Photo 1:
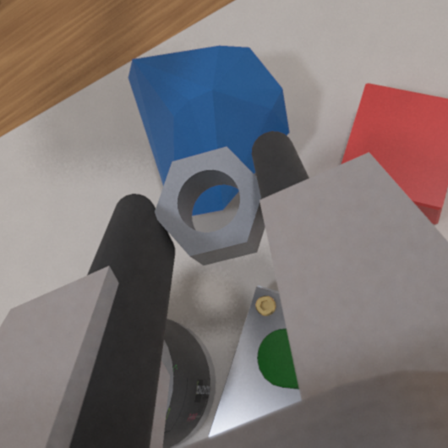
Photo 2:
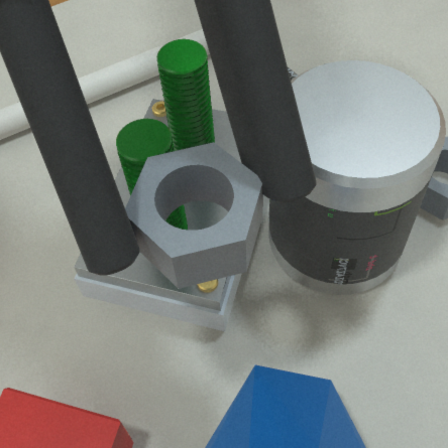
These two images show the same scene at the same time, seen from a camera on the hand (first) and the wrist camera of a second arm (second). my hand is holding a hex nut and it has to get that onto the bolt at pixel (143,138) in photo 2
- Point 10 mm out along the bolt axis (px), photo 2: (137, 113)
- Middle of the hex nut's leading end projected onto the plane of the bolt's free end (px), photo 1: (230, 223)
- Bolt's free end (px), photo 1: (285, 357)
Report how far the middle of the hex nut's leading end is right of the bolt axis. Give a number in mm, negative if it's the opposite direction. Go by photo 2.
+9.0
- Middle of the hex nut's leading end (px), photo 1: (221, 213)
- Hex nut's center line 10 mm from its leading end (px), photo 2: (195, 206)
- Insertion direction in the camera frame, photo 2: [0.06, 0.60, 0.80]
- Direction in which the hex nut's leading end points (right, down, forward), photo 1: [0.25, 0.26, 0.93]
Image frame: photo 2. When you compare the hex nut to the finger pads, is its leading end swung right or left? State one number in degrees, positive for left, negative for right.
0.0
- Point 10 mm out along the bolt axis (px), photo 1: (279, 355)
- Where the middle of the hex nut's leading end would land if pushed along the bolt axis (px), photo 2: (202, 254)
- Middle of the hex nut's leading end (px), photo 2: (199, 230)
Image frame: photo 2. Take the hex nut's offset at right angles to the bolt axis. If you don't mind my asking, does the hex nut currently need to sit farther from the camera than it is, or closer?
farther
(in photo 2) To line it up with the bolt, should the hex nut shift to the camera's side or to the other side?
the other side
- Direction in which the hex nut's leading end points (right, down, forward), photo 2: [0.06, 0.60, 0.80]
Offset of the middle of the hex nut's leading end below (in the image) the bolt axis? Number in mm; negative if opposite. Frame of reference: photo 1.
-37.6
